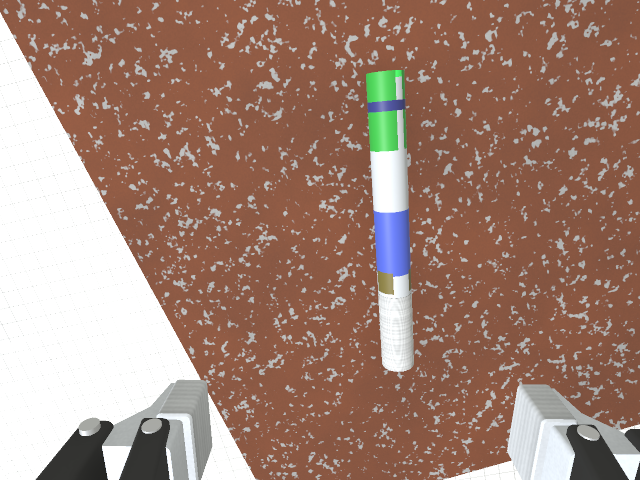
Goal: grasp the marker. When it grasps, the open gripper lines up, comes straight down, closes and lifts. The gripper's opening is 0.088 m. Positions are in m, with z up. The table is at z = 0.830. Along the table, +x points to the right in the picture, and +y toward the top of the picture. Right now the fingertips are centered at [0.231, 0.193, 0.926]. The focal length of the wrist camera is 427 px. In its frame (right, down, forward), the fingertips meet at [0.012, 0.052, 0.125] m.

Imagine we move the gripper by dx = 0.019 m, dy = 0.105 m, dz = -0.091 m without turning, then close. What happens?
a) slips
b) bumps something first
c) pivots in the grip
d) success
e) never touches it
d

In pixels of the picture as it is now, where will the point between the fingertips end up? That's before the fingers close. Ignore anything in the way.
[396, 62]
